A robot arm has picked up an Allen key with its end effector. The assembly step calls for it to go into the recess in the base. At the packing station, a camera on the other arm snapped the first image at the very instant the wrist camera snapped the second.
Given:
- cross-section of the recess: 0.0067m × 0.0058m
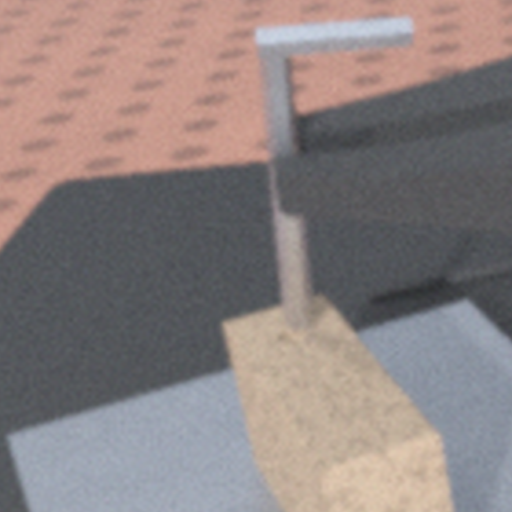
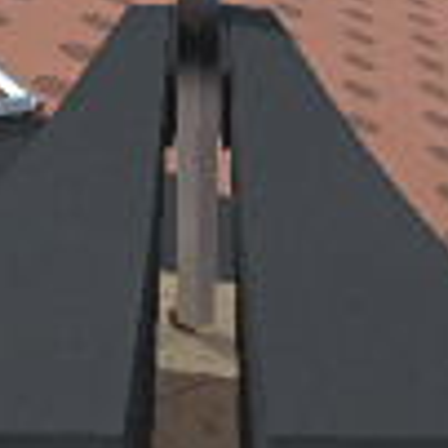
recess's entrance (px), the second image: (186, 320)
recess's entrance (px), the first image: (293, 335)
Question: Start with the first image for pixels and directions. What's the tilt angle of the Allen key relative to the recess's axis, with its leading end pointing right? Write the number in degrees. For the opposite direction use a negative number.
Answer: -5
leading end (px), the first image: (299, 323)
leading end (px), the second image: (196, 317)
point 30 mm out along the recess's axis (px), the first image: (266, 203)
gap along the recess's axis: 2 mm
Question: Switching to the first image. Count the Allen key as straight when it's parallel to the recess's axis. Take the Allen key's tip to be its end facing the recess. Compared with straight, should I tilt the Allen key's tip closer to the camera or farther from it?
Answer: Closer to the camera.
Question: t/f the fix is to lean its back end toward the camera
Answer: false
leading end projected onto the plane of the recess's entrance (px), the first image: (301, 332)
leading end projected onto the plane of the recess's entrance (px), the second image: (192, 329)
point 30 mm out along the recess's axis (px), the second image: (262, 136)
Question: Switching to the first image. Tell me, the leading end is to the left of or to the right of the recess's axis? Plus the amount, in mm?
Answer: right, 2 mm
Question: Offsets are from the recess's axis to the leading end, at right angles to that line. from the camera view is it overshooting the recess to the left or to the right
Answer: to the right
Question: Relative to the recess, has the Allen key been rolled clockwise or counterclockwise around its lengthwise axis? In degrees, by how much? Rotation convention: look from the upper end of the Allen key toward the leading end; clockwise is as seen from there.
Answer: Hard to tell from this view: somewhere between 39 degrees clockwise and 8 degrees clockwise. A closer look or another angle would help.
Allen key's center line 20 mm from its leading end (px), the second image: (197, 195)
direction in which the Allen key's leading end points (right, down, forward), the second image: [-0.01, 0.91, 0.41]
